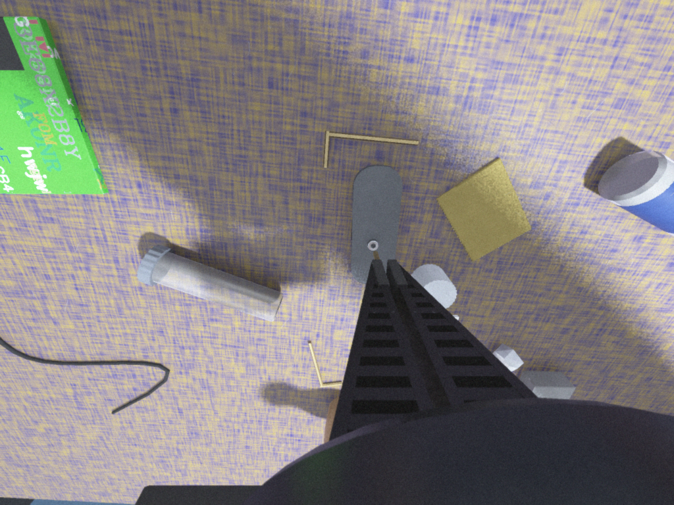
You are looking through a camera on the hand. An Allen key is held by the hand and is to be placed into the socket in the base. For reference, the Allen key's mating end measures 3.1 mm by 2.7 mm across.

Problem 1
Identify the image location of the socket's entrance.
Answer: [373, 246]
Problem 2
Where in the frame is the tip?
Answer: [375, 252]
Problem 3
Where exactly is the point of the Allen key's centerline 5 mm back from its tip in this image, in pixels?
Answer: [376, 256]
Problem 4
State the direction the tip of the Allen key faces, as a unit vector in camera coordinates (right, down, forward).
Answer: [0.01, -0.43, 0.90]
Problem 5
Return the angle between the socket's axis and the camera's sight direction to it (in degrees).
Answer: 25
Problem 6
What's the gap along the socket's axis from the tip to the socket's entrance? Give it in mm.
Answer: 9.3 mm
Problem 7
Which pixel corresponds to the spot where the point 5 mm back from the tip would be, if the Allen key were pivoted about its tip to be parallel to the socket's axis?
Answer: [376, 256]
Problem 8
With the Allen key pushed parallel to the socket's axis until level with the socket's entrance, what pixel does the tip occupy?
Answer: [373, 246]
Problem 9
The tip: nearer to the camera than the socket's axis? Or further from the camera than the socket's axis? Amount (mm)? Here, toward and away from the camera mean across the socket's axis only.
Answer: 0.2 mm further
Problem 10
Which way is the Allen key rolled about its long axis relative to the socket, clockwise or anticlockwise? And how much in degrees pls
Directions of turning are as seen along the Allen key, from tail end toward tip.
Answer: Can't tell exactly from this view: somewhere between 21° clockwise and 32° anticlockwise. I'd look again from closer, or from another side.
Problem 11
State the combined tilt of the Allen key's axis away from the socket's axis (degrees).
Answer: 0
